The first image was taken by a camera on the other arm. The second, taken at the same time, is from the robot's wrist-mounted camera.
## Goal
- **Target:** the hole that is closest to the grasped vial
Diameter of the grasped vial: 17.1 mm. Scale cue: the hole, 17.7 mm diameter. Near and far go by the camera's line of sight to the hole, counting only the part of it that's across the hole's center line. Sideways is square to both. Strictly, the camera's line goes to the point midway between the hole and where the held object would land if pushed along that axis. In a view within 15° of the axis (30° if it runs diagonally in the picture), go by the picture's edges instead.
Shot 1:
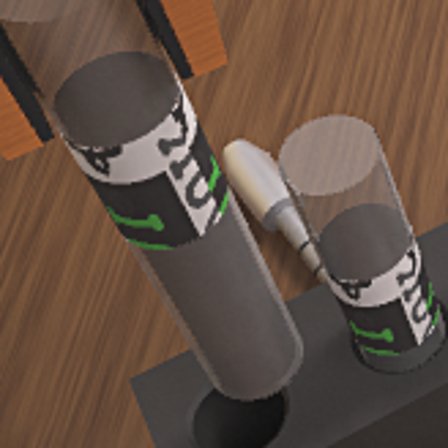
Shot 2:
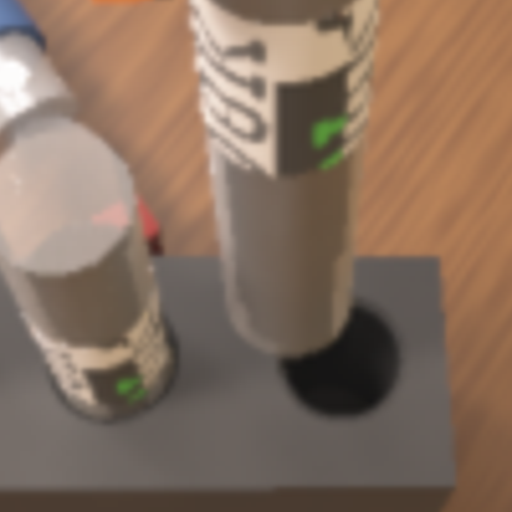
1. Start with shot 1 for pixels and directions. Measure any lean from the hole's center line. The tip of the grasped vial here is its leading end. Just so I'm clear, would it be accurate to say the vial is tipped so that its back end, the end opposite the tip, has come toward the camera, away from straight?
Yes

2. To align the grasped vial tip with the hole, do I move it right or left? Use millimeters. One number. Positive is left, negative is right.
8
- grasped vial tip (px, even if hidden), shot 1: (257, 360)
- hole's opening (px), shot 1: (237, 414)
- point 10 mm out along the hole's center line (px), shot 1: (221, 389)
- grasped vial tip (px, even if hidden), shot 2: (288, 298)
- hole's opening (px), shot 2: (341, 357)
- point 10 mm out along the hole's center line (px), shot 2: (345, 336)
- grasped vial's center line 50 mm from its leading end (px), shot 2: (286, 116)
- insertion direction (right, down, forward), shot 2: [0.01, 0.47, 0.88]
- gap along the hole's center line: 17 mm
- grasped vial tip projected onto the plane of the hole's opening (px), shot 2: (286, 338)
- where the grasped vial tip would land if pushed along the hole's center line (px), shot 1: (282, 404)
